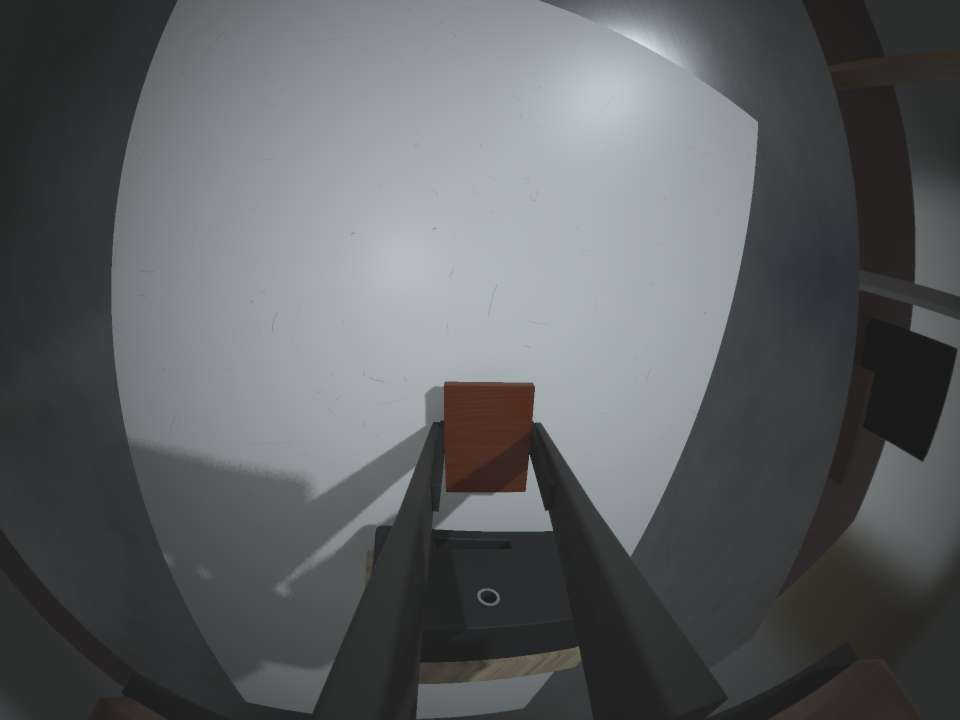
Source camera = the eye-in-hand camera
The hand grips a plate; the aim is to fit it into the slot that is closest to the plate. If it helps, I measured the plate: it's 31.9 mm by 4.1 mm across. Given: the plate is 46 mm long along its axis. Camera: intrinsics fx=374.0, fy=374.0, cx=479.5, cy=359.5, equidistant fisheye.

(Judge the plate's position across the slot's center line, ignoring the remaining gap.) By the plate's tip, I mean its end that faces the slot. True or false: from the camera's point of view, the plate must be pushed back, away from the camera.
False
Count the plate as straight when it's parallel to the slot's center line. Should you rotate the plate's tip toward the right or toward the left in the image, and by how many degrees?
Toward the left, 11°
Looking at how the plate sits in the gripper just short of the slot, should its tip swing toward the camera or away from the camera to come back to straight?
Its tip should swing 4° toward the camera.
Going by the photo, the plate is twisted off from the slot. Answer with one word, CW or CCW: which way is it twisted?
CW
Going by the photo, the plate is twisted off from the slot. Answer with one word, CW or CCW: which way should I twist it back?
CCW
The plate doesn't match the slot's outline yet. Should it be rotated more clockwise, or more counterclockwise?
It should be rotated more counterclockwise.
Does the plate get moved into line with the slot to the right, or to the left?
right
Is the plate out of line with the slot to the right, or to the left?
left
